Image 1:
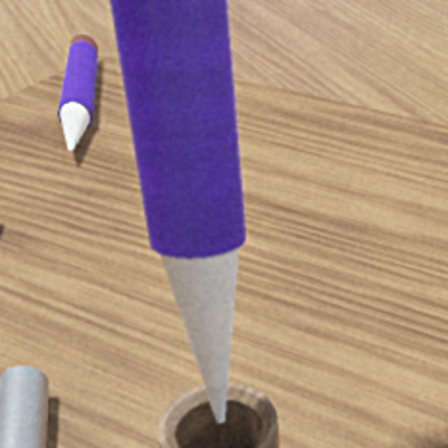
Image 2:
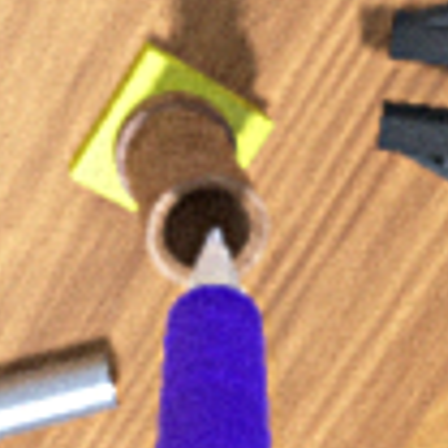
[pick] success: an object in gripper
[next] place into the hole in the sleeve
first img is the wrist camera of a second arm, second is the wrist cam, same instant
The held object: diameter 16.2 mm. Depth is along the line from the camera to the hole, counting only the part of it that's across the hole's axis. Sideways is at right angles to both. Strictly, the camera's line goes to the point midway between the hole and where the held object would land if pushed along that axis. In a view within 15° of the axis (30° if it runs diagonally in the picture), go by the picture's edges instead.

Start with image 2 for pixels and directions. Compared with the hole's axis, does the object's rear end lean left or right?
Left

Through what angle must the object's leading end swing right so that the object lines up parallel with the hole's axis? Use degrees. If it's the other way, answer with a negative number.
-10
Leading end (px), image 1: (220, 420)
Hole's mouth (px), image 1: (218, 424)
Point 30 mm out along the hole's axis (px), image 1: (199, 306)
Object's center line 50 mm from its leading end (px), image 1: (190, 170)
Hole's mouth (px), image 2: (208, 233)
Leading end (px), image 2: (215, 233)
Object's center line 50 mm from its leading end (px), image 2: (214, 362)
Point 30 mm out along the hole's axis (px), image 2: (238, 301)
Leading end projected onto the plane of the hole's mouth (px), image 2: (213, 229)
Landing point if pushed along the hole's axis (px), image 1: (221, 427)

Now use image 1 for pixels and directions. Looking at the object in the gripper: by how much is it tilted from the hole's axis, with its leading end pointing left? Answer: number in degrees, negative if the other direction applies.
1
